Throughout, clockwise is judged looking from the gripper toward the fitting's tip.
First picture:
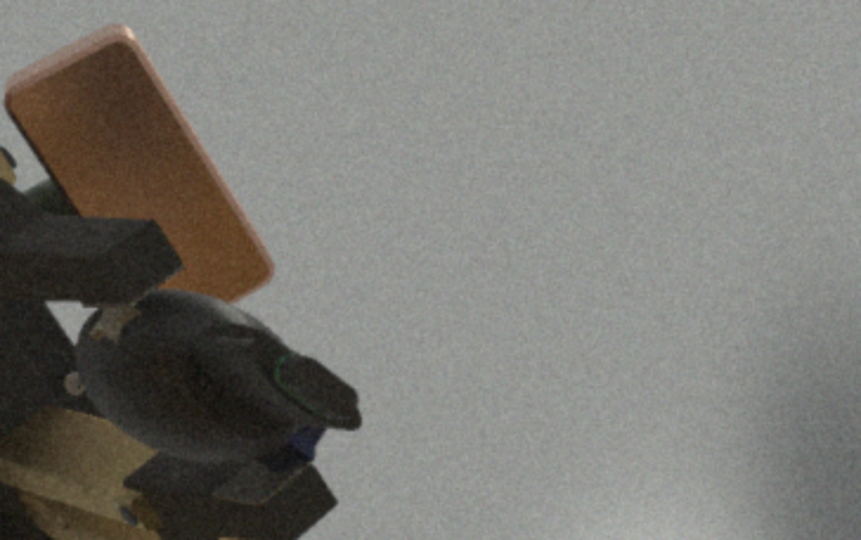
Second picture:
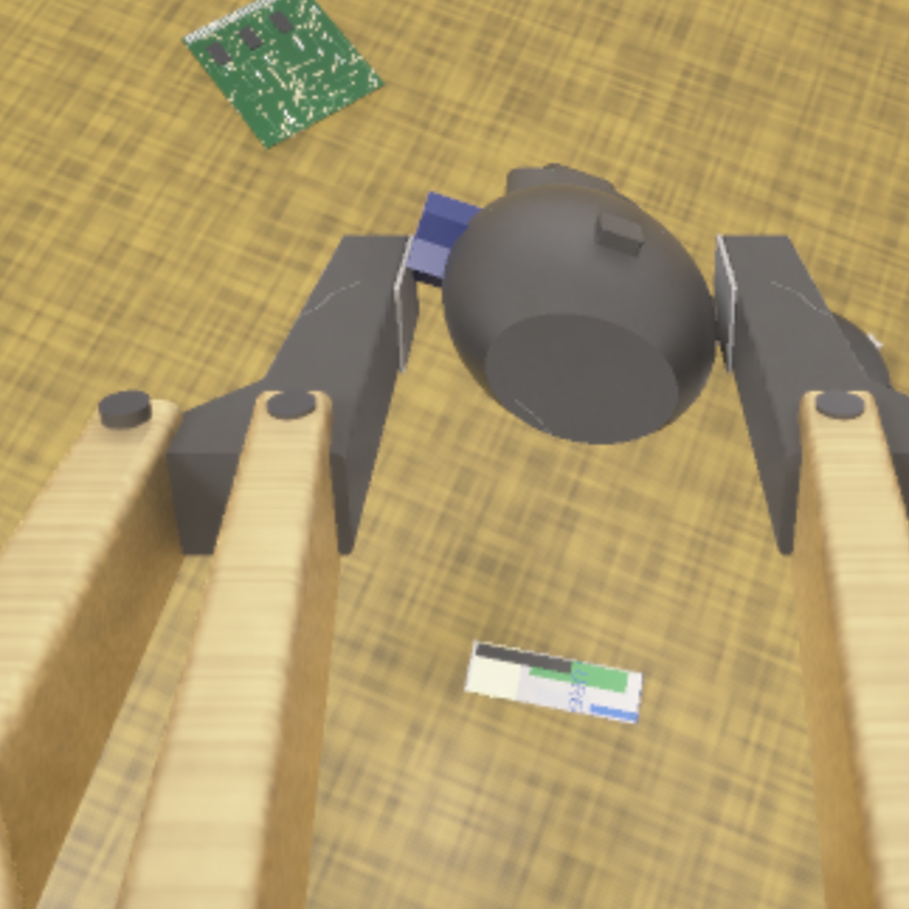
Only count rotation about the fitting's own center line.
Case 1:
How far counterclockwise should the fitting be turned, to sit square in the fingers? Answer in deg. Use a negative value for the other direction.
19.9
